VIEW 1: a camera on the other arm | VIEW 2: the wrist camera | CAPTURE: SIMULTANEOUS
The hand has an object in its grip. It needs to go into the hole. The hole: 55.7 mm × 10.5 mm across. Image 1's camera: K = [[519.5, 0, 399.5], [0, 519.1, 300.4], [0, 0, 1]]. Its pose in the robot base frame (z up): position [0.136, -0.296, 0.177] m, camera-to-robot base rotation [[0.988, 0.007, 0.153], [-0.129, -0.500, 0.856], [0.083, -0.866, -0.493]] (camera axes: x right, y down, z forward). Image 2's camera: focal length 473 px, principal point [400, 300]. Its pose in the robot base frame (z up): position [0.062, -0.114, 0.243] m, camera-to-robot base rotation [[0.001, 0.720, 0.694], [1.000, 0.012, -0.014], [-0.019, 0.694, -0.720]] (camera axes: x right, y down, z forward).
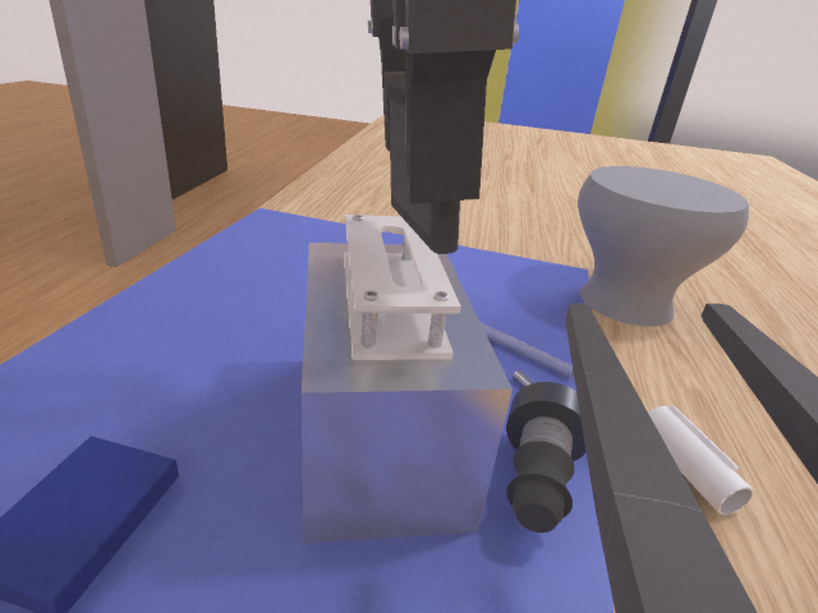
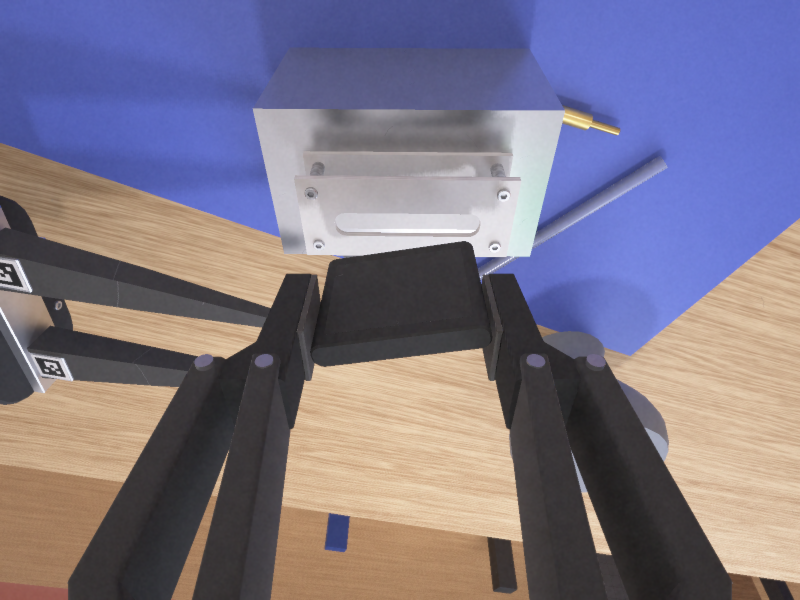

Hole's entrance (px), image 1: [399, 253]
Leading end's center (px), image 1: [421, 226]
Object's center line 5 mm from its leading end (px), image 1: [421, 213]
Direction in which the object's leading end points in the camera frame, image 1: [0.01, 0.87, 0.49]
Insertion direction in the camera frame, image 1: [-0.08, 0.87, 0.49]
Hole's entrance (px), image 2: [407, 225]
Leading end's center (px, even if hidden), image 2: [400, 259]
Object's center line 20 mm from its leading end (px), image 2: [400, 292]
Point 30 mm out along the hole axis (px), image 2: [406, 276]
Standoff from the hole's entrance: 12 mm
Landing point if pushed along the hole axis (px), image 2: [400, 239]
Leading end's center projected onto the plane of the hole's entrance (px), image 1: [417, 256]

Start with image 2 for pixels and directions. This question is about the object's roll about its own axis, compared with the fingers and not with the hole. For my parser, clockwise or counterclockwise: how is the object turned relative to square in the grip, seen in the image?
counterclockwise

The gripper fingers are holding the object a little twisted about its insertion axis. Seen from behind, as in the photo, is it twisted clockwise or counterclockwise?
Counterclockwise

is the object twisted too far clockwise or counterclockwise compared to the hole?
counterclockwise

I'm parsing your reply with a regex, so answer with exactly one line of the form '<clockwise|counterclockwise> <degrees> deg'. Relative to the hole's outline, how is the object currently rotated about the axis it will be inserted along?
counterclockwise 9.7 deg

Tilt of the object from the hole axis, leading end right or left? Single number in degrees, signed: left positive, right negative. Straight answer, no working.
0.8

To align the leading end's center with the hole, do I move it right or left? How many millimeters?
Right, 2 mm

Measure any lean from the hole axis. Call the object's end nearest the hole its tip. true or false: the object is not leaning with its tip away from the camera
false

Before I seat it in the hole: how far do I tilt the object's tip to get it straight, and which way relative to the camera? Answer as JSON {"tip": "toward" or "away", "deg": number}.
{"tip": "toward", "deg": 5.5}

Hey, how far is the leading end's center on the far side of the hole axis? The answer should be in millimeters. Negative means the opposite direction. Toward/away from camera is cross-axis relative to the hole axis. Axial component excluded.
7

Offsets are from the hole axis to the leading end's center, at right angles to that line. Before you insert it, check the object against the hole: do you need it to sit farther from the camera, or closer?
Closer

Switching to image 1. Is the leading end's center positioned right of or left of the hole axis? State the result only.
Right
